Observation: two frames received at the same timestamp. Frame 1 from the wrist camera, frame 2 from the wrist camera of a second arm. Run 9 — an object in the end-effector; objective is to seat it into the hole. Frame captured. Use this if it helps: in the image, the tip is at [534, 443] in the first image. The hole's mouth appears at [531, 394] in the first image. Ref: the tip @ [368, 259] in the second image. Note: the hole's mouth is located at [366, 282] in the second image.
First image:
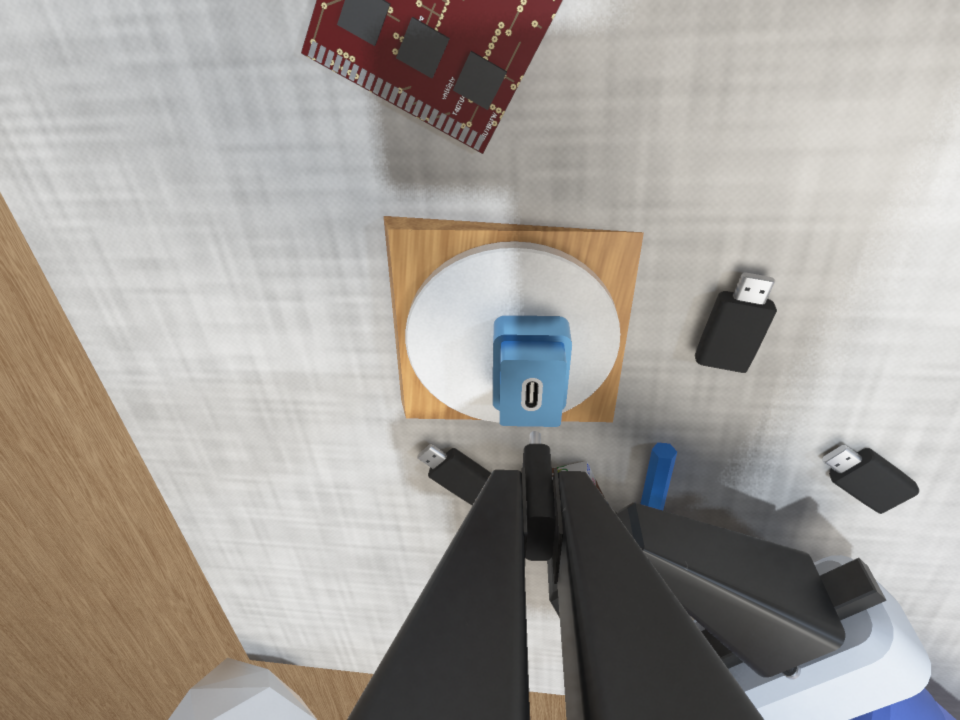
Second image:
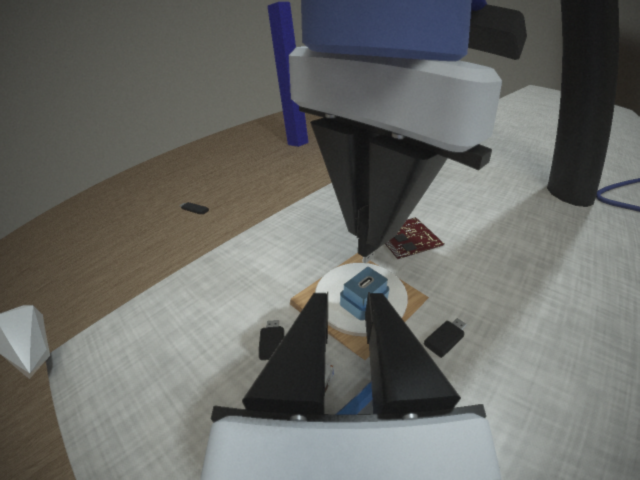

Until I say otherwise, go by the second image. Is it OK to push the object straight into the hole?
Yes. It's lined up and straight, so push it straight in.
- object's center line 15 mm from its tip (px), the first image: [537, 492]
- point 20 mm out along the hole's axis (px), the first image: [534, 450]
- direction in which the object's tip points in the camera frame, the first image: [0.03, -0.60, 0.80]
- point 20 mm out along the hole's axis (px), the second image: [368, 256]
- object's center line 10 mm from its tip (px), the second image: [369, 245]
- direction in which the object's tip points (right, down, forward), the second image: [0.03, 0.78, 0.62]
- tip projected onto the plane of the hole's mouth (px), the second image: [366, 282]
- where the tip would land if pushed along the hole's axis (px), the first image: [531, 394]
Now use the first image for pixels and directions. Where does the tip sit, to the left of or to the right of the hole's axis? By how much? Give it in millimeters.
0.0 mm
